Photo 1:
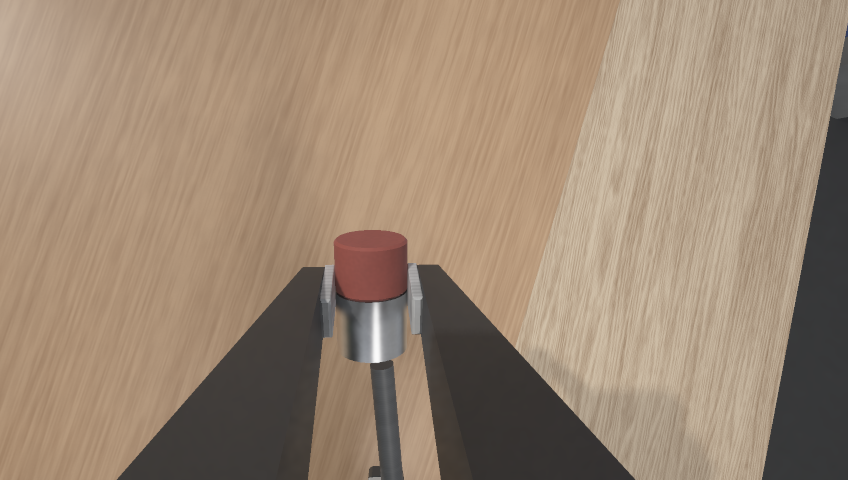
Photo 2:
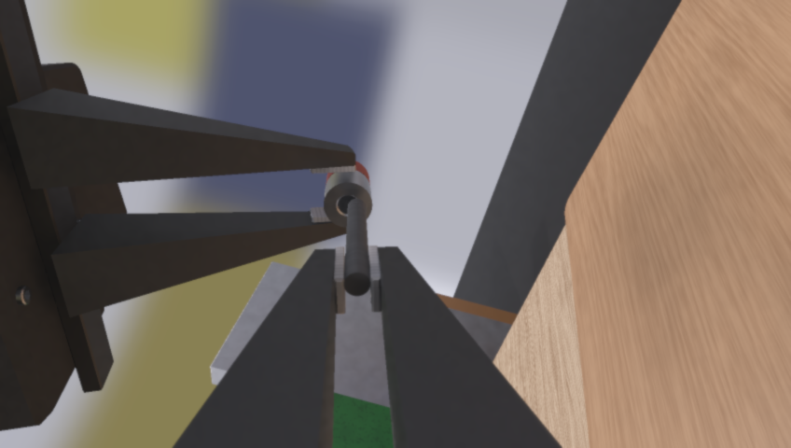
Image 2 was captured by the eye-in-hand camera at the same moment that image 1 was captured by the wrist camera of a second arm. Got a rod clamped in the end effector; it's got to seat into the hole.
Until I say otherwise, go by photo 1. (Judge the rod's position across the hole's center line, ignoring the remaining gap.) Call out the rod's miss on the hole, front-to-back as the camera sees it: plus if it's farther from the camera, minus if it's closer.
+2.5 mm
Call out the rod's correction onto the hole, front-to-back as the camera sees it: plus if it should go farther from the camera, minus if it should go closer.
-2.5 mm
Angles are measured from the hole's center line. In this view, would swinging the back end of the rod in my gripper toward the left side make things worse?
No
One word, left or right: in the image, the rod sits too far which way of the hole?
right
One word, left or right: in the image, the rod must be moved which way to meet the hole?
left
